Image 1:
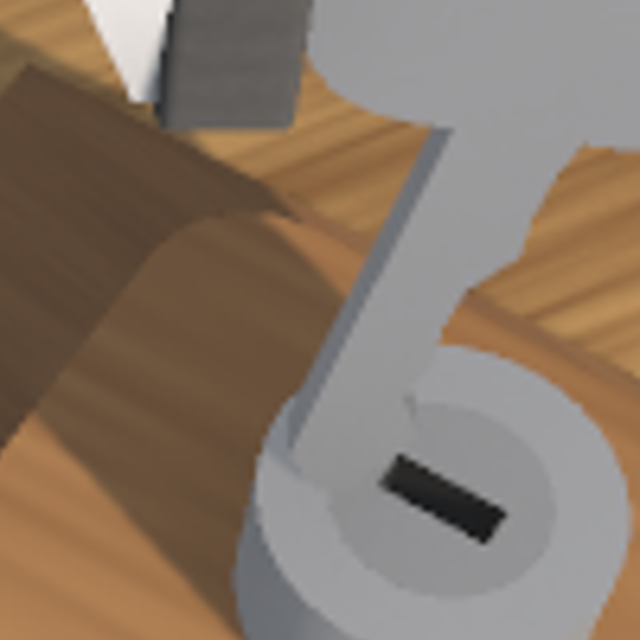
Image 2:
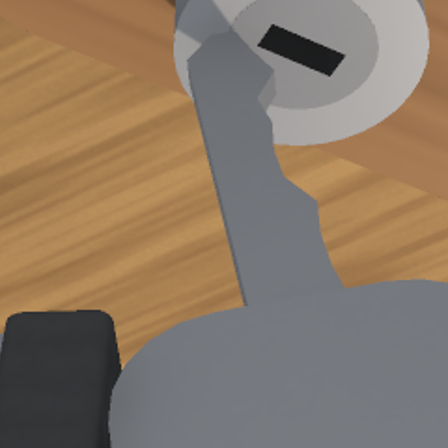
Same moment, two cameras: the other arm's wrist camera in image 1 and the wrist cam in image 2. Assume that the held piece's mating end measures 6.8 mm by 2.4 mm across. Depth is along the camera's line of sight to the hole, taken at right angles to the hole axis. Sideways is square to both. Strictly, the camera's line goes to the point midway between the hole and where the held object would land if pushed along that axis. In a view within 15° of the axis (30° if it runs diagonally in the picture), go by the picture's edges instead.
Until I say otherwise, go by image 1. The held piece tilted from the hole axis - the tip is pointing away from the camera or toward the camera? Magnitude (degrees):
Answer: 7 degrees toward

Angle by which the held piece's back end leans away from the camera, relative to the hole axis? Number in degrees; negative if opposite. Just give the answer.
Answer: 7

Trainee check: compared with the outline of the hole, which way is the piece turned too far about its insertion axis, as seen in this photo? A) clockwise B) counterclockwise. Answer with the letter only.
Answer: B

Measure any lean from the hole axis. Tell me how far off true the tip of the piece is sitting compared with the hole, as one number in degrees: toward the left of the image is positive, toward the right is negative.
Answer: 8°

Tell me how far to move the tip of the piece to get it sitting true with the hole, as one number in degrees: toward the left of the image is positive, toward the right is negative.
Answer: -8°
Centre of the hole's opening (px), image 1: [442, 499]
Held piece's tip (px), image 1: [330, 472]
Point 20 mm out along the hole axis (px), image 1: [508, 306]
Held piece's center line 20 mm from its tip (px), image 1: [444, 260]
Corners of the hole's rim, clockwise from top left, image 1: [398, 453], [508, 512], [486, 546], [376, 485]
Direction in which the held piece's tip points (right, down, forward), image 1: [-0.13, 0.56, 0.82]
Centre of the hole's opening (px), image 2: [301, 50]
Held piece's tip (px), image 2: [224, 45]
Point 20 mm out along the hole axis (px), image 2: [313, 223]
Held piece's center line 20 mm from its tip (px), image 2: [268, 199]
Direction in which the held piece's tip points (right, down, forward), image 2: [-0.20, -0.52, 0.83]
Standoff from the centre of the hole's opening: 0.4 mm
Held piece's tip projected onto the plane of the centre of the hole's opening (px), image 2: [224, 42]
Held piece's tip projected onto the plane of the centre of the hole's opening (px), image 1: [329, 476]
